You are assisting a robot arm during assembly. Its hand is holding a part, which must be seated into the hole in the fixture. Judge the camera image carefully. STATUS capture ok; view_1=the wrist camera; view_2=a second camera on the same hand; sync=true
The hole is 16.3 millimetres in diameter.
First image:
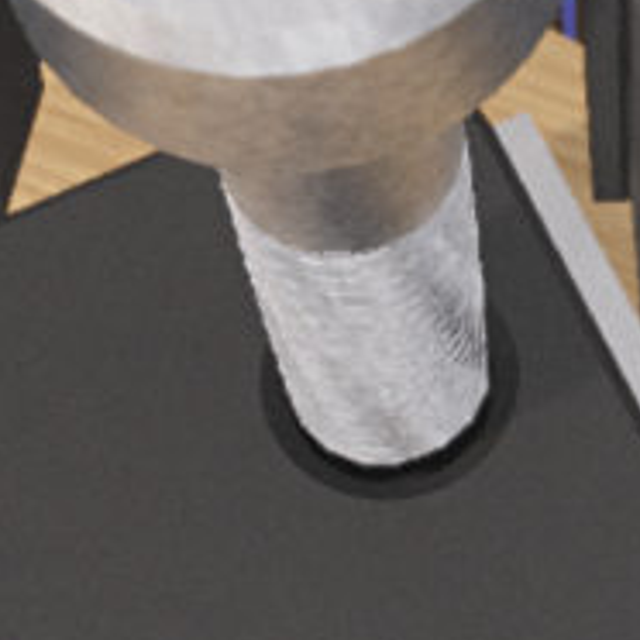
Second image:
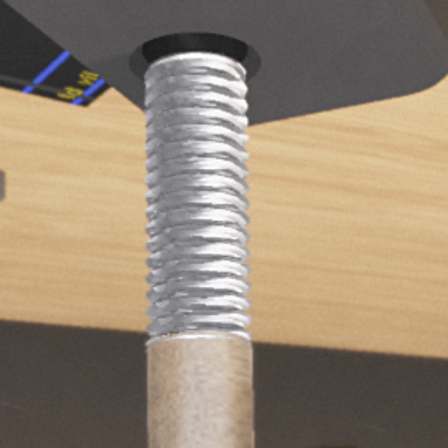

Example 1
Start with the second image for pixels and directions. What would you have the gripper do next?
It's lined up and straight, so guide it straight in.
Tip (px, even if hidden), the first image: [388, 370]
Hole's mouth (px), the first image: [390, 376]
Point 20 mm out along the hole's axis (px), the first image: [370, 282]
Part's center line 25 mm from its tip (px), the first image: [363, 249]
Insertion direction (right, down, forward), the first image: [-0.05, 0.37, 0.93]
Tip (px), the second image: [195, 72]
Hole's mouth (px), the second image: [195, 63]
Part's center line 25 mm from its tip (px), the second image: [197, 230]
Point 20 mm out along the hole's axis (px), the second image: [197, 190]
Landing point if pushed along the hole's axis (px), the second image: [195, 64]
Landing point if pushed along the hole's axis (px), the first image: [389, 376]
